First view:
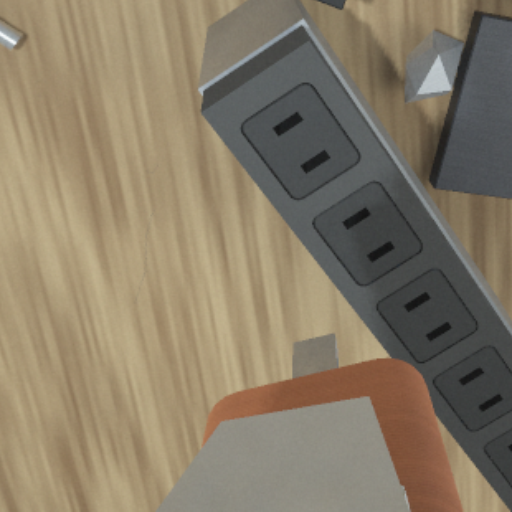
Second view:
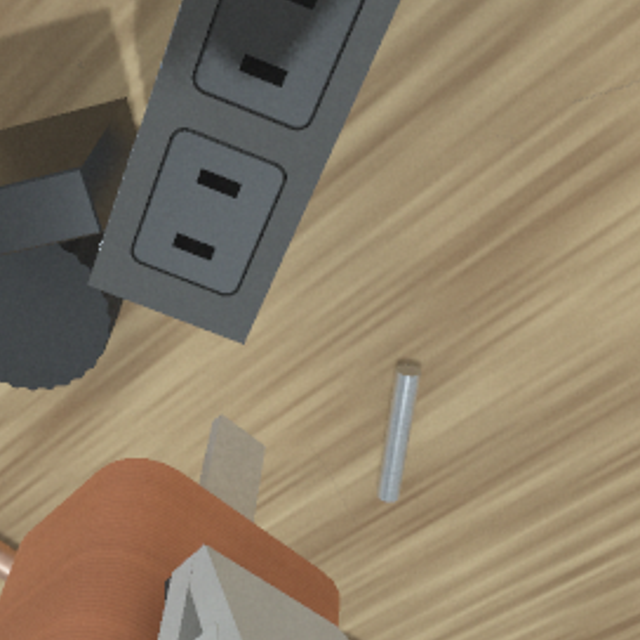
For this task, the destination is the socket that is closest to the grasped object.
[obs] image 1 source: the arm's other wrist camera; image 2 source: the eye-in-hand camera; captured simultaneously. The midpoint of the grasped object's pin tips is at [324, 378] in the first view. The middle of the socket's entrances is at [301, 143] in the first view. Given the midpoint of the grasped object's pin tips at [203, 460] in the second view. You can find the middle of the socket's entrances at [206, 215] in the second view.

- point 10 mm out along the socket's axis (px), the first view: [305, 158]
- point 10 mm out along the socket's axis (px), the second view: [200, 236]
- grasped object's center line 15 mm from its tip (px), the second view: [180, 561]
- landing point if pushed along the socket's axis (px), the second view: [247, 213]
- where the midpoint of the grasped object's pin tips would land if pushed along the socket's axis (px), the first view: [287, 166]
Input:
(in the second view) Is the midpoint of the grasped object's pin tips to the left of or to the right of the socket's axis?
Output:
right
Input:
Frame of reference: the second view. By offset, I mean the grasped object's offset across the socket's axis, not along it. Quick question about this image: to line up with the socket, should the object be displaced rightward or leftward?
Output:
It should be displaced leftward.
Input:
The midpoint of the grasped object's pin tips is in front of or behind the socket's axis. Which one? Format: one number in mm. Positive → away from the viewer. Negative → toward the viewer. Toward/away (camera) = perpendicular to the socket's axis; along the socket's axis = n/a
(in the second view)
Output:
-2.2
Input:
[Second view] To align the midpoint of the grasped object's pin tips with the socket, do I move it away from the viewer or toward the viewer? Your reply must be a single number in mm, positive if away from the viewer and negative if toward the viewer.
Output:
+2.2
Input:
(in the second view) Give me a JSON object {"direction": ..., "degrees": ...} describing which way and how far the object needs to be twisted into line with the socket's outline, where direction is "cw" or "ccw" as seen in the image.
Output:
{"direction": "ccw", "degrees": 20}
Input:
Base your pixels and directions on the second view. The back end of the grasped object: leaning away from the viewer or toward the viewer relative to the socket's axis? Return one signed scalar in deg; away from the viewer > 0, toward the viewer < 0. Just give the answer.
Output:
+9
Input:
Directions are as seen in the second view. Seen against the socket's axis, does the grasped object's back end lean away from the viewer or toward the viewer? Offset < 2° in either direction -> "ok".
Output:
away
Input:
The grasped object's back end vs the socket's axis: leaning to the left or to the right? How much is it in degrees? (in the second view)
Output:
left, 1°
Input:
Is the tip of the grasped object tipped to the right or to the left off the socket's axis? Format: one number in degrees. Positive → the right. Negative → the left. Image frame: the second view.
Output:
+1
